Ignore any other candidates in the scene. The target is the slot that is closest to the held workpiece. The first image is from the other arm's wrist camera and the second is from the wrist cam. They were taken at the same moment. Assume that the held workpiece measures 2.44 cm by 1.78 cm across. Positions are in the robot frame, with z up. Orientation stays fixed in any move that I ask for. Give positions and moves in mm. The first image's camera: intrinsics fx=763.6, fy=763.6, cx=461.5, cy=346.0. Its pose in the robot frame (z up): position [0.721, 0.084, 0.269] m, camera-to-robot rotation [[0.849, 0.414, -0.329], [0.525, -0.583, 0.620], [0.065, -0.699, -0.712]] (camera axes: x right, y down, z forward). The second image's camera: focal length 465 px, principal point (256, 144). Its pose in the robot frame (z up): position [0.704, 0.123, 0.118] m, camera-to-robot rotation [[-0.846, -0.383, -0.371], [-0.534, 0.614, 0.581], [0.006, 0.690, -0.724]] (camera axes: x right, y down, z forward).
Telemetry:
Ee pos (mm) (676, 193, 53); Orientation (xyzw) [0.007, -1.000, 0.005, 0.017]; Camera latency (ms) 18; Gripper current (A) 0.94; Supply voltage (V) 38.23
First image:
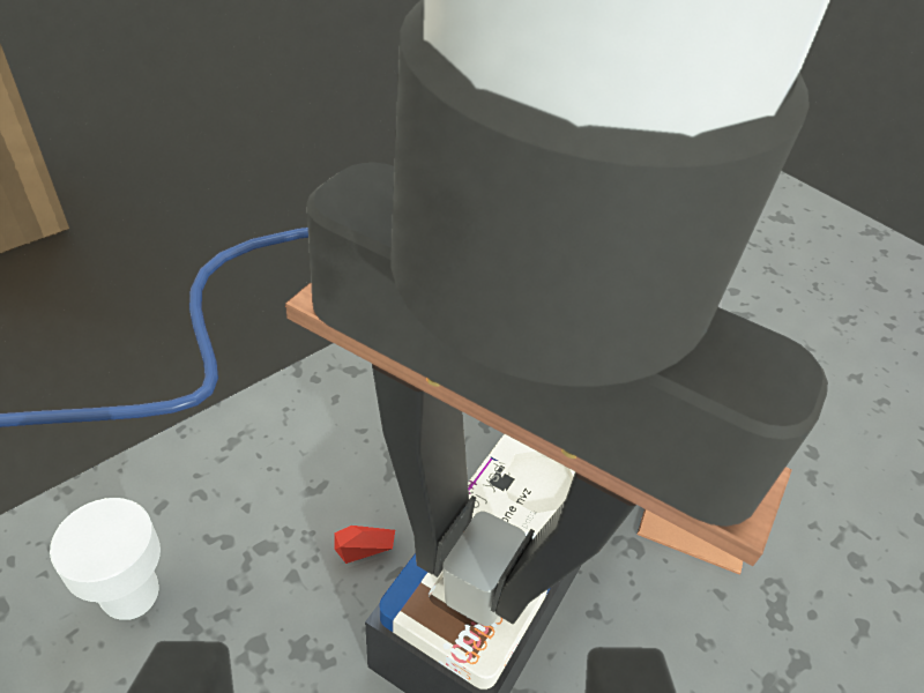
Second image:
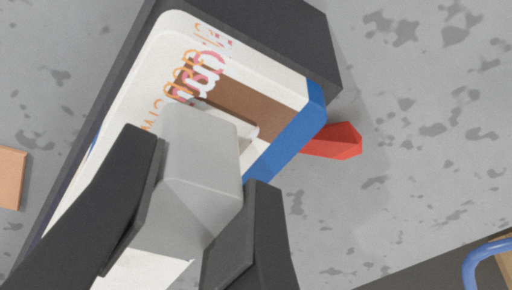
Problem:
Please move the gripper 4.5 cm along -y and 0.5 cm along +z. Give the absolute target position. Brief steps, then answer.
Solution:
Now at (676, 193, 53)
Move by (0, -45, 5)
x: 676 + 0 = 676
y: 193 - 45 = 148
z: 53 + 5 = 58
Answer: (676, 148, 58)
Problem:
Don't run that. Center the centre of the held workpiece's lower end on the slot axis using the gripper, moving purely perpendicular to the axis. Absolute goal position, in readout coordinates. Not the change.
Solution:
(671, 193, 53)
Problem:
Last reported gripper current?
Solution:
0.94 A
